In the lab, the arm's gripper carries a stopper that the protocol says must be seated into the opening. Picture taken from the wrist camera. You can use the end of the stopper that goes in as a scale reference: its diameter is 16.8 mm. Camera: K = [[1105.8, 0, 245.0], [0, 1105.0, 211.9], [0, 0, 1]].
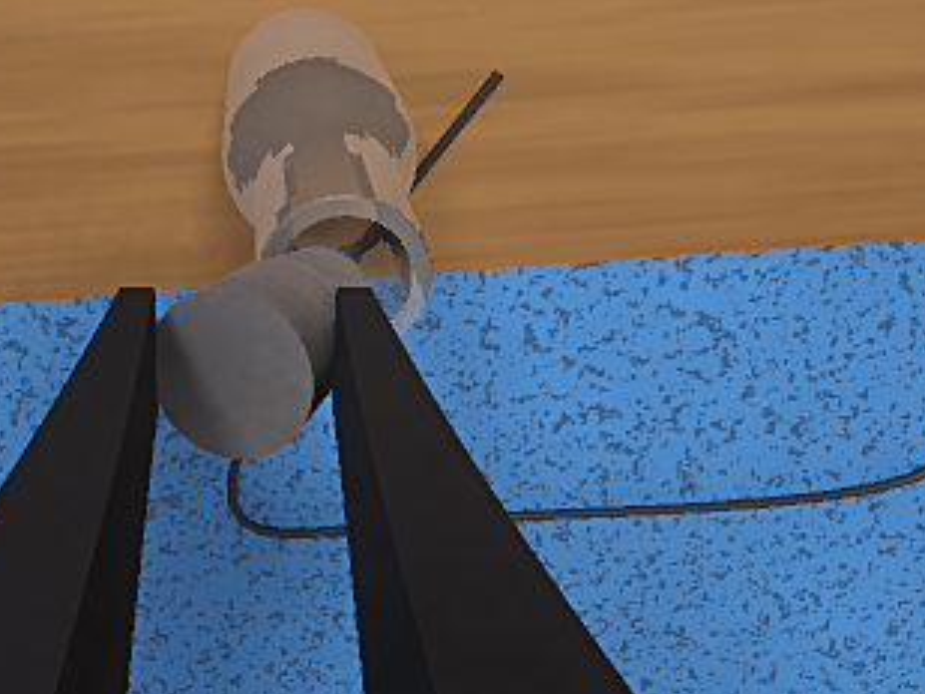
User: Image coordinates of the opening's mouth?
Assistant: (344, 279)

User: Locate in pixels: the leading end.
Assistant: (320, 298)

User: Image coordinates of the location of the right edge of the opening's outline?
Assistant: (411, 267)

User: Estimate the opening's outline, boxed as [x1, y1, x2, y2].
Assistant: [278, 216, 411, 339]

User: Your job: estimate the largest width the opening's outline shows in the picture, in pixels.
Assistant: 135 px

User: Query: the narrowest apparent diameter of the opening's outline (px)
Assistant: 123 px

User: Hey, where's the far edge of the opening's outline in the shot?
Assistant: (355, 338)

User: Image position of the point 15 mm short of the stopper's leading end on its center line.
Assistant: (277, 334)

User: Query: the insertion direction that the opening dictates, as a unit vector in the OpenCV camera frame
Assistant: [0.00, -0.33, 0.94]

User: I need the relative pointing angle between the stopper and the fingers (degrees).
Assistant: 25°

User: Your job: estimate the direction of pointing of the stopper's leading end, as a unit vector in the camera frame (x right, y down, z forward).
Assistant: [0.38, -0.19, 0.90]

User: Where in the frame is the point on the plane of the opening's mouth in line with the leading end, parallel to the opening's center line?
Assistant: (317, 280)

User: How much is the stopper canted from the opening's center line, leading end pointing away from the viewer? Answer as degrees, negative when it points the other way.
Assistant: +12

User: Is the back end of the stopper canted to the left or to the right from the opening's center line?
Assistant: Left

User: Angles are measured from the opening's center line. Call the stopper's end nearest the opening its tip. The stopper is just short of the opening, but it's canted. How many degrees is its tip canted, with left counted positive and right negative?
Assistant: -20°

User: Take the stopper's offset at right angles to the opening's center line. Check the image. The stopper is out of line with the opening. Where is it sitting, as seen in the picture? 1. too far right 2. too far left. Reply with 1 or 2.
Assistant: 2
